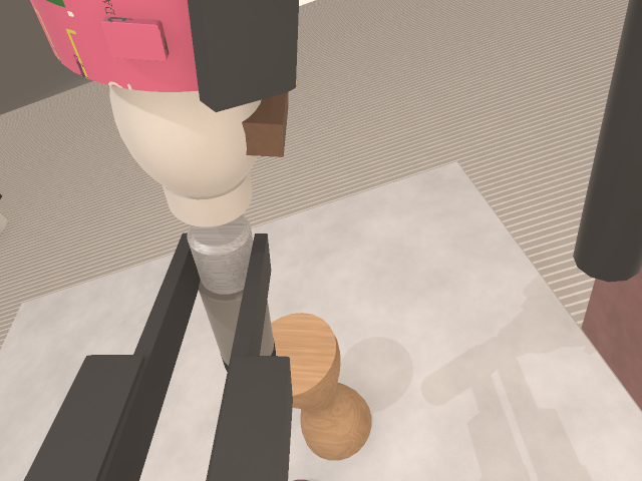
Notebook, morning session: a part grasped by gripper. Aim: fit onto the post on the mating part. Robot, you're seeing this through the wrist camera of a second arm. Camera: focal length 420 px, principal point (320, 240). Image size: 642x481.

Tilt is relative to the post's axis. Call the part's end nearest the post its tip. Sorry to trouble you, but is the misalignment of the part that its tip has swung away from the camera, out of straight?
Yes
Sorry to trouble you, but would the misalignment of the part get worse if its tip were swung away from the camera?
Yes
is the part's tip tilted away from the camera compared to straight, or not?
yes
